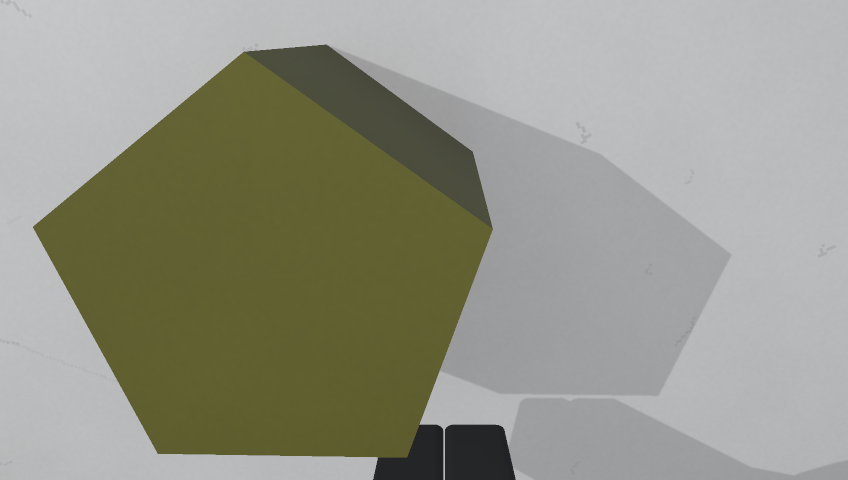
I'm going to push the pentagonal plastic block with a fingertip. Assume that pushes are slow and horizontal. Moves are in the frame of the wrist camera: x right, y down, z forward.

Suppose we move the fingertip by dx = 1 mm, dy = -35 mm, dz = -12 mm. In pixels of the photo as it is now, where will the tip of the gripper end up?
(455, 239)

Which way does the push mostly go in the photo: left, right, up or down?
up

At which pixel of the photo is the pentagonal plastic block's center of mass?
(308, 234)

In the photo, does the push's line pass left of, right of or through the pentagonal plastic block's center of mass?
Right of it

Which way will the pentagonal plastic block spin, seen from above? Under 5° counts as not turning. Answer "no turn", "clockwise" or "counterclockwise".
counterclockwise
